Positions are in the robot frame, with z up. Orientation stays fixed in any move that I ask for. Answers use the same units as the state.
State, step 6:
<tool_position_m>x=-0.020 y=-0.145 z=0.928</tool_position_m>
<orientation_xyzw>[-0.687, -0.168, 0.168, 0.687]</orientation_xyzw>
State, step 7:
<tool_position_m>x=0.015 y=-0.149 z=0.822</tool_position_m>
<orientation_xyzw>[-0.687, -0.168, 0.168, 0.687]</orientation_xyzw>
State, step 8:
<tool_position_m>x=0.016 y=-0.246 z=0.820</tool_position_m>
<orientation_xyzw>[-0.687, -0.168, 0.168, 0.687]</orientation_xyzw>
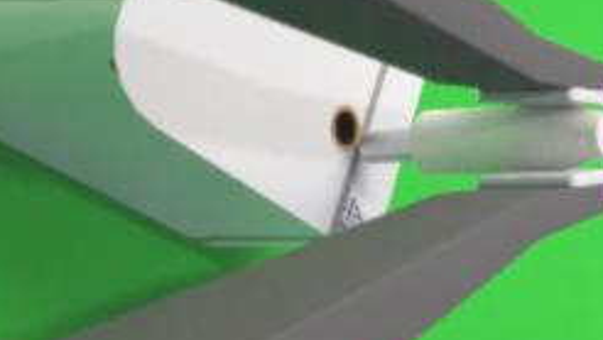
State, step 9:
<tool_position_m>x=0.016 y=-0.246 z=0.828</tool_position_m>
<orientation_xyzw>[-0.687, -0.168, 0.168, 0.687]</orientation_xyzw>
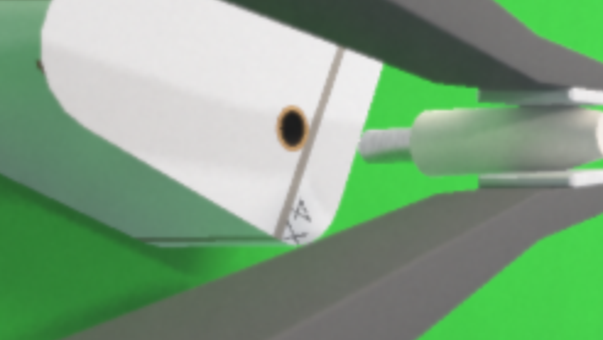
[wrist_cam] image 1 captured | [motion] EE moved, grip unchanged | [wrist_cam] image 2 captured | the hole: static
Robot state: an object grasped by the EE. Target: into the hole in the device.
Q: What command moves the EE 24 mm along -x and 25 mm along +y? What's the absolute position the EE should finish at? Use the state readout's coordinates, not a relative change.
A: x=-0.008 y=-0.221 z=0.828
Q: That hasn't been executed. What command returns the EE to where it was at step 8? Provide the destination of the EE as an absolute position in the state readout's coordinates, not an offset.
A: x=0.016 y=-0.246 z=0.820
